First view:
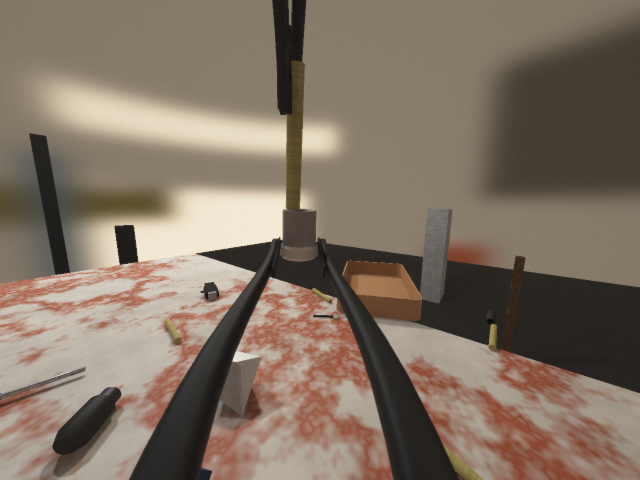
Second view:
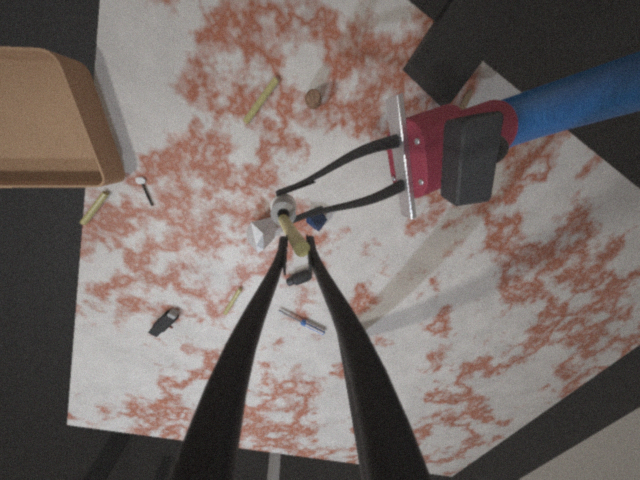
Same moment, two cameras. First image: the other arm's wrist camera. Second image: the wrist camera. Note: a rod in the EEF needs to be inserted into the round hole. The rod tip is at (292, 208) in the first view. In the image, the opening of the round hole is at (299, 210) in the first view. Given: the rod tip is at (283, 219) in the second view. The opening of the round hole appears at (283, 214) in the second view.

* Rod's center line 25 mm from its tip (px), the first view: (293, 160)
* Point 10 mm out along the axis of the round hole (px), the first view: (299, 191)
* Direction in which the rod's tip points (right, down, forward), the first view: [-0.07, 0.92, 0.38]
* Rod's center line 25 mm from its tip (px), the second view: (288, 227)
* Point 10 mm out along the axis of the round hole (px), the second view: (283, 218)
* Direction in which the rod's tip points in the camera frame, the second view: [-0.29, -0.31, 0.91]
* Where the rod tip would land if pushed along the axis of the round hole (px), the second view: (283, 219)
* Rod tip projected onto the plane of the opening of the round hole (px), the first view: (292, 209)
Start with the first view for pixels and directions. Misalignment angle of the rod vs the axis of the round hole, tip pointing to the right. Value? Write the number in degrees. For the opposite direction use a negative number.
-1
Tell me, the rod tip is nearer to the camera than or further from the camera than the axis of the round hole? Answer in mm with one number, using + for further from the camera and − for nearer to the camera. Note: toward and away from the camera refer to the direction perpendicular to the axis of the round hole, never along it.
+1.3
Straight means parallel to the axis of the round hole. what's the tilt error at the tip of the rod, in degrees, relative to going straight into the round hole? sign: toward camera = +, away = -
-9°
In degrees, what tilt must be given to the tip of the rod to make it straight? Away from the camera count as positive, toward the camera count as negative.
-9°
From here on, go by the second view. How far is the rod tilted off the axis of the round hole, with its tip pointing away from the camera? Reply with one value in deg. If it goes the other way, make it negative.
+5
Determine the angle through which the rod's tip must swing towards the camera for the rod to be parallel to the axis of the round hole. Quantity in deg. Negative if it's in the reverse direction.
+5
